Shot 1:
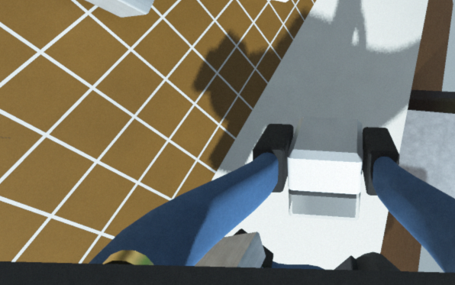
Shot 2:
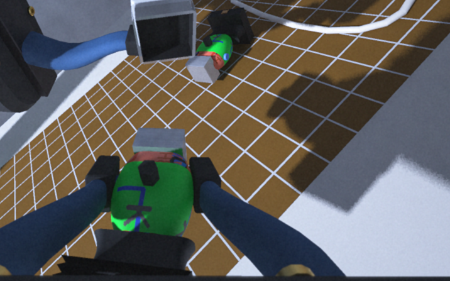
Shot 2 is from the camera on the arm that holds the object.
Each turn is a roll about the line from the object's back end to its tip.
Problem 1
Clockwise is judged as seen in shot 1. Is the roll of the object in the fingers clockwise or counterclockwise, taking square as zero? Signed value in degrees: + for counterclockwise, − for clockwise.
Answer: -8
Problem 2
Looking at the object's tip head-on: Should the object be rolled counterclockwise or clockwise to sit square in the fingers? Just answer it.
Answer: Counterclockwise
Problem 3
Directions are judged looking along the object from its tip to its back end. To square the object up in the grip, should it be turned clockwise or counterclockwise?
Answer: Counterclockwise
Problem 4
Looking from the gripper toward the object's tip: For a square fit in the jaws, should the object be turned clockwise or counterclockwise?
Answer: Clockwise
